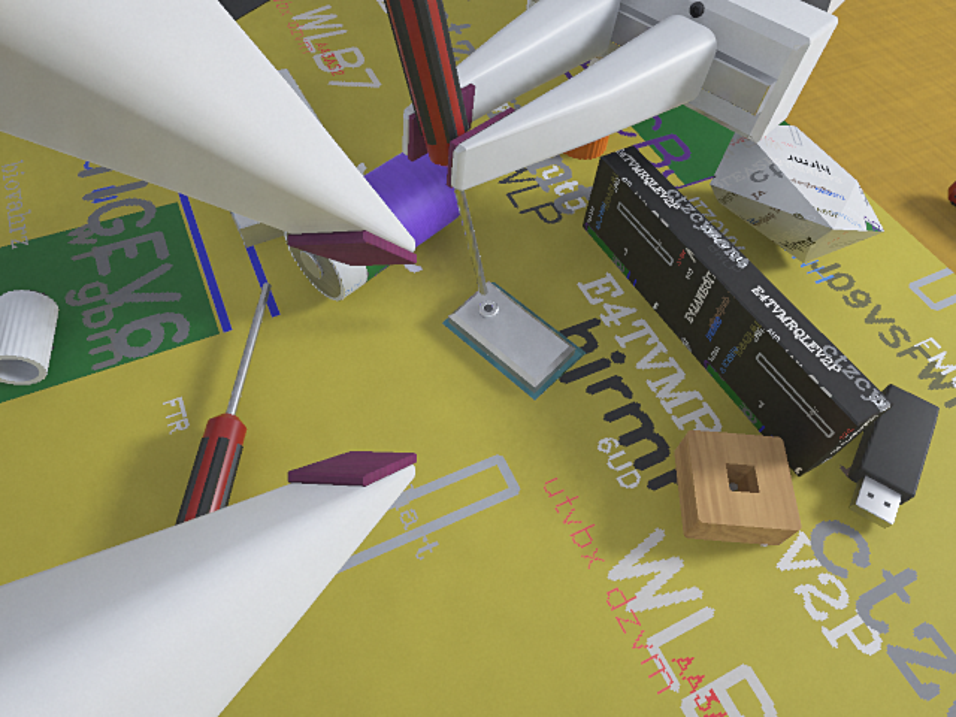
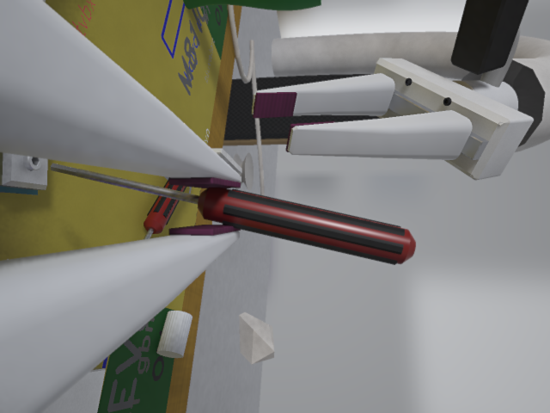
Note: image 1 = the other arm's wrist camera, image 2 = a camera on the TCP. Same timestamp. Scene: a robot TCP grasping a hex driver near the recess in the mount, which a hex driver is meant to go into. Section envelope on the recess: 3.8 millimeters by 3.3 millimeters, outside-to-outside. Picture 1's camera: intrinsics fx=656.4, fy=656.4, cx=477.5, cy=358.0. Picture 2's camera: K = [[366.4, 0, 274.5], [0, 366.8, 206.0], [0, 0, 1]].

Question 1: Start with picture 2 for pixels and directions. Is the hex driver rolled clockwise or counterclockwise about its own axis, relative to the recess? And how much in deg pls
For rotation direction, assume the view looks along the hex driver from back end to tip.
Can't tell exactly from this view: probably between 16° clockwise and 24° counterclockwise. A closer look or another angle would help.

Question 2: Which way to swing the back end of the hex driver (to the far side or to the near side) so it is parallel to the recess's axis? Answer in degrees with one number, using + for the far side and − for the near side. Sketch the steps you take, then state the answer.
If it were straight, the hex driver would be seen about 56° from end-on
It's seen about 55° from end-on
Its back end leans 56 - 55 = 1° to the near side, so its tip points to the far side
=> 1

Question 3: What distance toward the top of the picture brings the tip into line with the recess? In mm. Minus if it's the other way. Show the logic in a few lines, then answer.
Tip at (52, 166), recess at (35, 160)
Gap along the axis ≈ 6.8 mm
Pushed straight in, it lands at (34, 166)
Its miss has a component of 6.3 px toward the bottom of the picture
Scale that way ≈ 2.76 px/mm
Offset = 6.3 / 2.76 = 2.3 mm
=> 2.3

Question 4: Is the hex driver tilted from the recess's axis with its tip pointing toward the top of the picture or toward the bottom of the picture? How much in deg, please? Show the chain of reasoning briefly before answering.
Tip at (52, 166)
50 mm back along its center line: (184, 196)
If it were straight, that would be at (188, 167)
The difference has a component of 29.6 px toward the bottom of the picture
At about 2.82 px/mm, that's 29.6 / 2.82 = 10.5 mm
Its back end leans asin(10.5 / 50) = 12° that way, so its tip points toward the top of the picture
=> up, 12°
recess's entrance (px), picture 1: (488, 307)
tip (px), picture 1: (484, 292)
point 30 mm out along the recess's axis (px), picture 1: (487, 256)
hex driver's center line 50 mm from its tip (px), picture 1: (456, 177)
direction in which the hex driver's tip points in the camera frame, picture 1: [0.17, 0.61, 0.78]
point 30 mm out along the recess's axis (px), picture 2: (115, 160)
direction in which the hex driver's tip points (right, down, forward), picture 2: [-0.97, -0.22, 0.06]
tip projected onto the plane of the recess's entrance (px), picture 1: (484, 303)

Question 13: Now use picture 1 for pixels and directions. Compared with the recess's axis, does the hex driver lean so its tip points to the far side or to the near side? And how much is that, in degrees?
near side, 9°

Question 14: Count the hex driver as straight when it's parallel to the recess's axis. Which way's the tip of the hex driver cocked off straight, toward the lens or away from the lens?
Toward
